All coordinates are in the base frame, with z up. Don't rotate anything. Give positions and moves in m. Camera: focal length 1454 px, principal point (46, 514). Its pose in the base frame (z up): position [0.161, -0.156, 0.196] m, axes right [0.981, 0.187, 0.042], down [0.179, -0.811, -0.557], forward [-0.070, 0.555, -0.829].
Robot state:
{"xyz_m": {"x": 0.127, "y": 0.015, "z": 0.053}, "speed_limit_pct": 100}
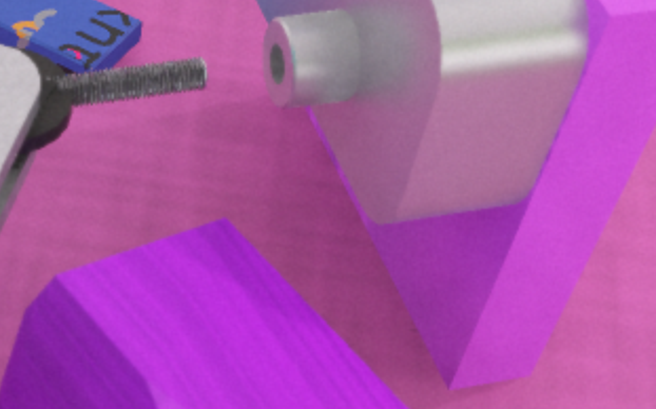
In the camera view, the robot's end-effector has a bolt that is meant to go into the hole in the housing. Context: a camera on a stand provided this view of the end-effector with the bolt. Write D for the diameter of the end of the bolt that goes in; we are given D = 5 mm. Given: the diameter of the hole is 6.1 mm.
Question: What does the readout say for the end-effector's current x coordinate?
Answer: 0.127 m
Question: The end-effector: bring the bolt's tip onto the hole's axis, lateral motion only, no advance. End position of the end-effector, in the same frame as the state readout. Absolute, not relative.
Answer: {"x": 0.127, "y": 0.015, "z": 0.053}
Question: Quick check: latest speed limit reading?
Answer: 100%
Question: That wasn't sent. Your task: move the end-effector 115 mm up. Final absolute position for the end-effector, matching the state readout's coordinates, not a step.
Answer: {"x": 0.127, "y": 0.015, "z": 0.168}
